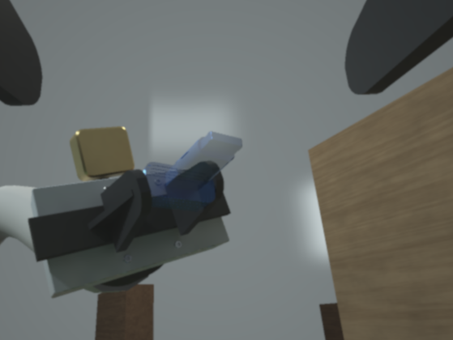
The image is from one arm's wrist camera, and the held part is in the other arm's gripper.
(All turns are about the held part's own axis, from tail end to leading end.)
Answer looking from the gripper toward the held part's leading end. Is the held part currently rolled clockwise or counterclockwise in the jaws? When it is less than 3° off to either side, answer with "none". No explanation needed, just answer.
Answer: counterclockwise
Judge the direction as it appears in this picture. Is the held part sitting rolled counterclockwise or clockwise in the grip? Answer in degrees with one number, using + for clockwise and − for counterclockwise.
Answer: 17
